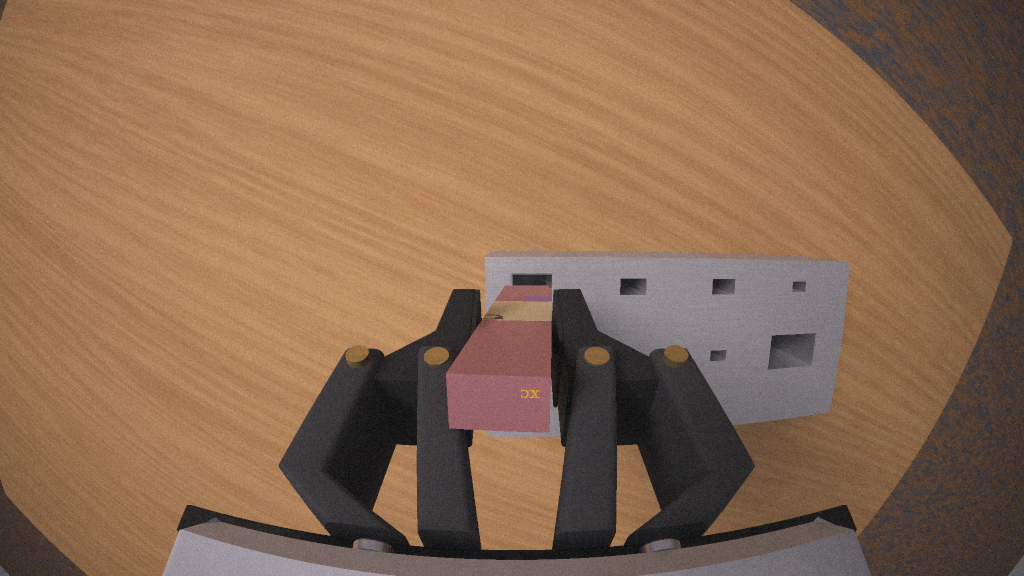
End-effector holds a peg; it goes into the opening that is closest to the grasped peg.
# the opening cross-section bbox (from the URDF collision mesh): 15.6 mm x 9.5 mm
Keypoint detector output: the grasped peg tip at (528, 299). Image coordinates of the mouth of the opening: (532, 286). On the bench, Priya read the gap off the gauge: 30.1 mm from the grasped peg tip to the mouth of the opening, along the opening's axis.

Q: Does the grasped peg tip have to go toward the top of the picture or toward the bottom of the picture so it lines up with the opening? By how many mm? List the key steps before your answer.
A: Tip at (528, 299), opening at (532, 286)
Gap along the axis ≈ 30.1 mm
Pushed straight in, it lands at (526, 286)
Its miss has a component of 0.0 px toward the top of the picture
Scale that way ≈ 2.53 px/mm
Offset = 0.0 / 2.53 = 0.0 mm
Answer: 0.0 mm
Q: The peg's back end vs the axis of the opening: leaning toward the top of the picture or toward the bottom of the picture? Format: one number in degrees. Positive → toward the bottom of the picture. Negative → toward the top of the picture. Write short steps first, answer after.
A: Tip at (528, 299)
50 mm back along its center line: (516, 341)
If it were straight, that would be at (534, 336)
The difference has a component of 5.0 px toward the bottom of the picture
At about 4.48 px/mm, that's 5.0 / 4.48 = 1.1 mm
Its back end leans asin(1.1 / 50) = 1° that way, so its tip points toward the top of the picture
Answer: 1
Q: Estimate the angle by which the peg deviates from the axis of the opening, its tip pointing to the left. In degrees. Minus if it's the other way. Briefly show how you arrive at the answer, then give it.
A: Tip at (528, 299)
50 mm back along its center line: (516, 341)
If it were straight, that would be at (534, 336)
The difference has a component of 18.1 px to the left
At about 4.64 px/mm, that's 18.1 / 4.64 = 3.9 mm
Its back end leans asin(3.9 / 50) = 4° that way, so its tip points to the right
Answer: -4
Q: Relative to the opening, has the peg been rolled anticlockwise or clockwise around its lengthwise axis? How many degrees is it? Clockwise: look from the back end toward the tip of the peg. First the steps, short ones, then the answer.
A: Across its tip, its midline runs from (505, 298) to (551, 299)
Matched to the opening, that would run from (505, 298) to (551, 299)
So it's rolled about 0°
Answer: 0 degrees
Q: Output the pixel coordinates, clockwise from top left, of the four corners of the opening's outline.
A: (512, 274), (552, 274), (552, 298), (512, 298)
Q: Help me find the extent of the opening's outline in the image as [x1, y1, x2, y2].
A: [512, 274, 552, 298]
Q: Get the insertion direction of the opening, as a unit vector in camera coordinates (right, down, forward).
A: [0.00, -0.13, 0.99]
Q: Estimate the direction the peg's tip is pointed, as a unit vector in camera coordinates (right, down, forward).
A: [0.08, -0.16, 0.98]
